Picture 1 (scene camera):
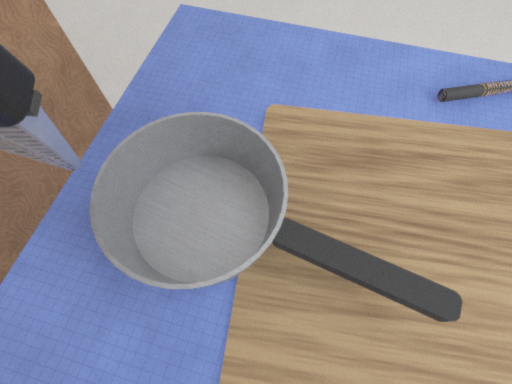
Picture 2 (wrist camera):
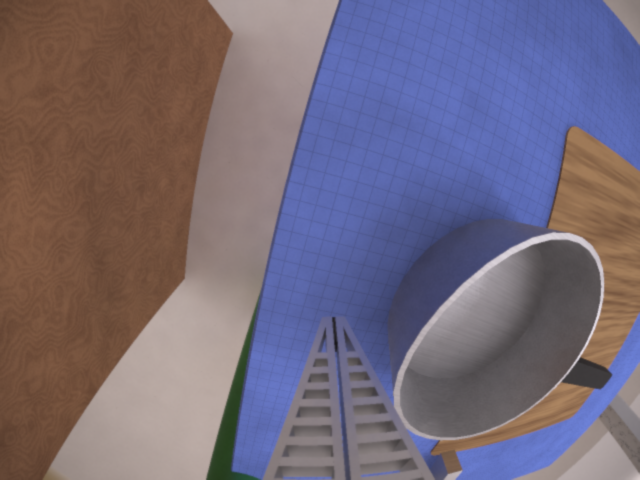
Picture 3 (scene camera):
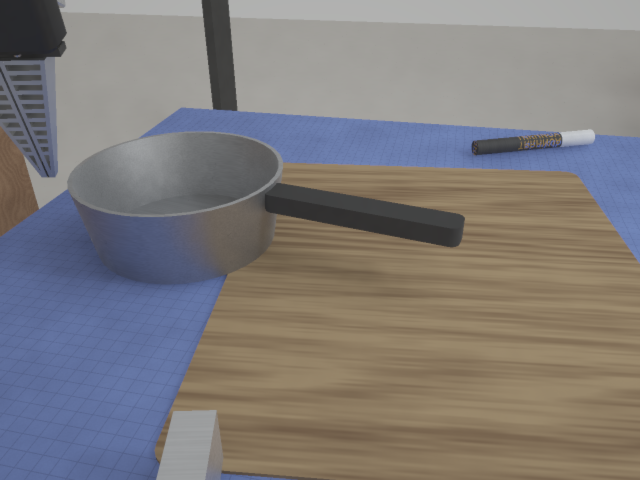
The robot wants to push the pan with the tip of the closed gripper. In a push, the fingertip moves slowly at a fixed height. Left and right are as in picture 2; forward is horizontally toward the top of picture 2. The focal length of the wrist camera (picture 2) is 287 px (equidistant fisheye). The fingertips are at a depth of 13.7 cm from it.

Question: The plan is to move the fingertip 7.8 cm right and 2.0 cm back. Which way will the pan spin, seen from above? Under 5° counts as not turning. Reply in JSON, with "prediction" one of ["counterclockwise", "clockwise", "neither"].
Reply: {"prediction": "neither"}

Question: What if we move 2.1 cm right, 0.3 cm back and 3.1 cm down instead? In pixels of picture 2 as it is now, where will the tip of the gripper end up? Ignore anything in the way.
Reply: [364, 294]

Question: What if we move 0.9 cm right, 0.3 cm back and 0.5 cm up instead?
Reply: [351, 332]

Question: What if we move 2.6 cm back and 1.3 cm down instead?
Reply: [330, 345]
